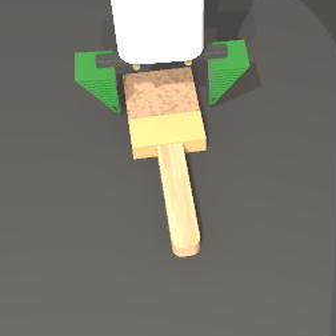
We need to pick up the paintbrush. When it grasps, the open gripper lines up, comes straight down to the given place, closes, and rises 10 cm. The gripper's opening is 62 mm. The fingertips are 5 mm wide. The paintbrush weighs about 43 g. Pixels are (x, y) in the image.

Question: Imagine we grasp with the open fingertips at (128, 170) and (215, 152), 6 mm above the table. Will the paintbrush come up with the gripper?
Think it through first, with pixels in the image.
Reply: Way in: clear.
The fingers overlap it by 6 mm from their tips.
Width at the pads: 18 mm
Once gripped, the pads press on it about 5° from head-on.
Weight: about 43 g
Center of mass: (168, 139), 20 mm horizontally from the middle of where it's gripped
The pads can hold that.
Answer: Yes
